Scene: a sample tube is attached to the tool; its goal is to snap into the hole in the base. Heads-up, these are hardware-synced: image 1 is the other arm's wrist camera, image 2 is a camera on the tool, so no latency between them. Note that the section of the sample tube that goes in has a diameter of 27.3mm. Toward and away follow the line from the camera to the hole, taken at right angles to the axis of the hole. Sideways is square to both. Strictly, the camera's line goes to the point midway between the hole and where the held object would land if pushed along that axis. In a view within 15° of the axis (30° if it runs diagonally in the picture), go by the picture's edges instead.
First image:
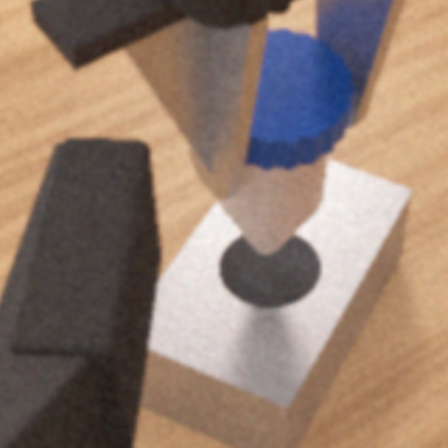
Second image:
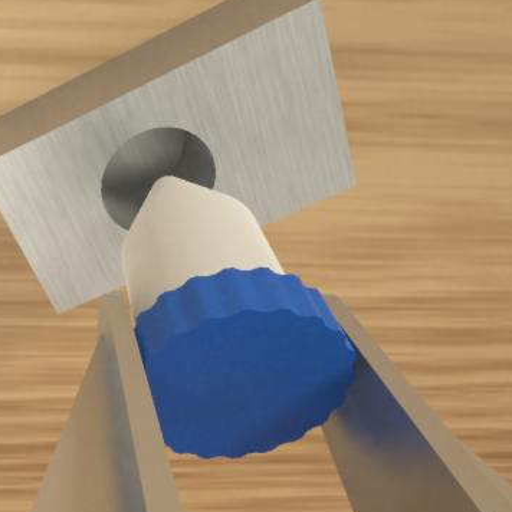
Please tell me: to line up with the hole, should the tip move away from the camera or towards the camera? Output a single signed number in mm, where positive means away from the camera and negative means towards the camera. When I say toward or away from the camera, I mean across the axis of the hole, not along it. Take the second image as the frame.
1.6
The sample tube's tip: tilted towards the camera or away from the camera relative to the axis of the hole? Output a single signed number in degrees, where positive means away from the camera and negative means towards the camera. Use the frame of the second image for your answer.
-4
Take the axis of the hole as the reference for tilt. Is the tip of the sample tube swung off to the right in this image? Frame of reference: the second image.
Yes.
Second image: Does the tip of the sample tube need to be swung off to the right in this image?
No.
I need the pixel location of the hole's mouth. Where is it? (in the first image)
[270, 266]
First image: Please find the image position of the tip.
[265, 243]
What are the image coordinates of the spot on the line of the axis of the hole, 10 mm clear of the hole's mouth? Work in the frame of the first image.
[270, 242]
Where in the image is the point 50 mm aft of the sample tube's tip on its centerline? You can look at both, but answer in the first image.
[274, 119]
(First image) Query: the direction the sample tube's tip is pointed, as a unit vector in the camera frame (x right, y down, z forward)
[-0.07, 0.62, 0.78]
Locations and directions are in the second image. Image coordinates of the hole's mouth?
[158, 183]
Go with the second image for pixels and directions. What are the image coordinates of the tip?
[166, 189]
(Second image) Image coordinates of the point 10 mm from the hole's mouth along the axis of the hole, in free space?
[168, 200]
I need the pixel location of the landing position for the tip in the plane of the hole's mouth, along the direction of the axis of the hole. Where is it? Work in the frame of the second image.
[158, 176]
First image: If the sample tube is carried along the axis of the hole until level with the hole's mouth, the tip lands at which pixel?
[265, 262]
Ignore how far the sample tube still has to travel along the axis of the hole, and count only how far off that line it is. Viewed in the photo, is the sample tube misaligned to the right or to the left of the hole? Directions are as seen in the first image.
Left
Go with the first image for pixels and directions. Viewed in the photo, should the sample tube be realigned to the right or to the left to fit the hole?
Right
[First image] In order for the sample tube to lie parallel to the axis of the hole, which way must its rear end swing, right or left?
Left
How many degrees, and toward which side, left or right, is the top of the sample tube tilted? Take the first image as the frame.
2 degrees, right
